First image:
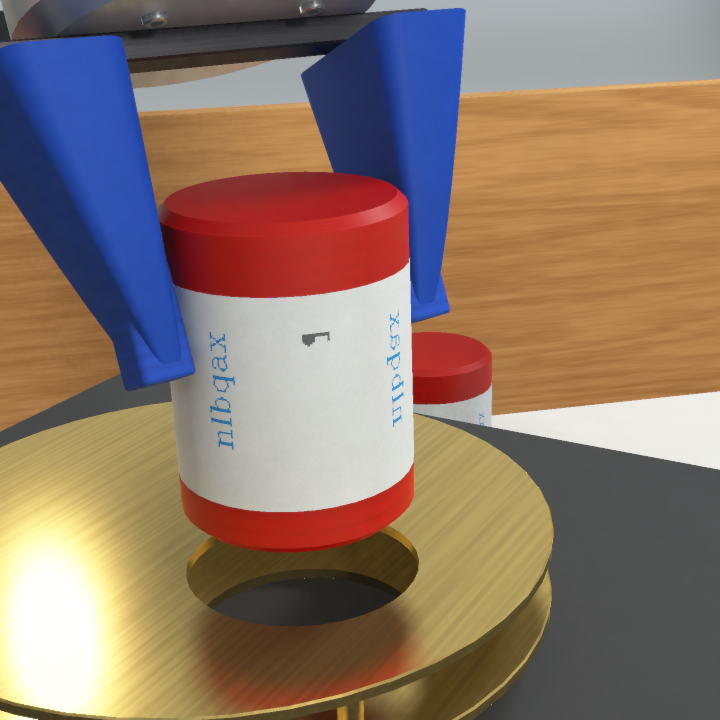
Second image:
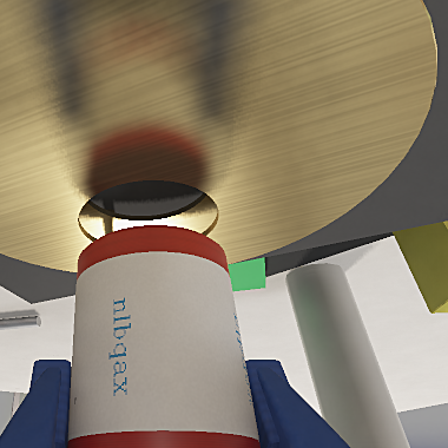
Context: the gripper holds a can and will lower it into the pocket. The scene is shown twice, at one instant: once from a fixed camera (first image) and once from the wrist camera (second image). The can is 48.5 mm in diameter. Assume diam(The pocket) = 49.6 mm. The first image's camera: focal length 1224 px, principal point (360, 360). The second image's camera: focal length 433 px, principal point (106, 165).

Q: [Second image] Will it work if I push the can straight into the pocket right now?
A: Yes. It's lined up and straight, so slide it straight in.
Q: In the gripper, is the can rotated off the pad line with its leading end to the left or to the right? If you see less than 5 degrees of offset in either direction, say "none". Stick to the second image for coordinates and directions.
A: none
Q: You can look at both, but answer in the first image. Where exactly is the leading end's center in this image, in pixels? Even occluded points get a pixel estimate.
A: (299, 500)
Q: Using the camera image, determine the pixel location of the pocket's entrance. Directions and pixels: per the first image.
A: (302, 563)
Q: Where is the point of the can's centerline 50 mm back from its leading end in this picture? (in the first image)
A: (285, 270)
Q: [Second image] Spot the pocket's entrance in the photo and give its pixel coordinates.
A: (147, 221)
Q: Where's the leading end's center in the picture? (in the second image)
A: (150, 259)
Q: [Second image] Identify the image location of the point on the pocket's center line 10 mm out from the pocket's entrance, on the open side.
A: (149, 247)
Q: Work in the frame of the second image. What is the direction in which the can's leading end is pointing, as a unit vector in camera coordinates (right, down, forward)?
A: [0.01, -0.78, 0.62]
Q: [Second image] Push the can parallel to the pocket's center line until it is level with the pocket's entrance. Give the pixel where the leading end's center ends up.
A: (148, 221)
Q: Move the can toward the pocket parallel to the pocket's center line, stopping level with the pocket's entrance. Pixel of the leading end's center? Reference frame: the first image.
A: (302, 562)
